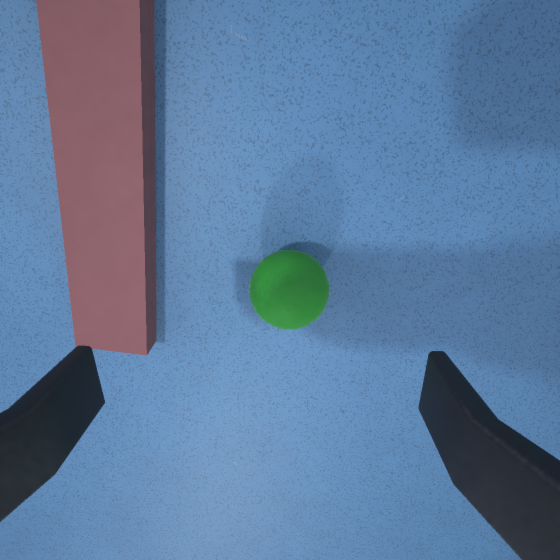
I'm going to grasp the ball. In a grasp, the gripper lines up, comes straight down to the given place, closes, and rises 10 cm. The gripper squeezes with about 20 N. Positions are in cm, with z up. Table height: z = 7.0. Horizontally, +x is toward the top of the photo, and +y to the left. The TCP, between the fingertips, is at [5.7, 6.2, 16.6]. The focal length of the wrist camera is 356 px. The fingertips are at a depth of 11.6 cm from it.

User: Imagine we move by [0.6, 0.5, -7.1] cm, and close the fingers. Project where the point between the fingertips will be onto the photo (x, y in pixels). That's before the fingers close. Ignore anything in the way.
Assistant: [260, 278]

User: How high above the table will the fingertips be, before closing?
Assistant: 2.6 cm

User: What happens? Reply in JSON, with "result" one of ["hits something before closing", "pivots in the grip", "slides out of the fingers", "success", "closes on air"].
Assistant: {"result": "success"}
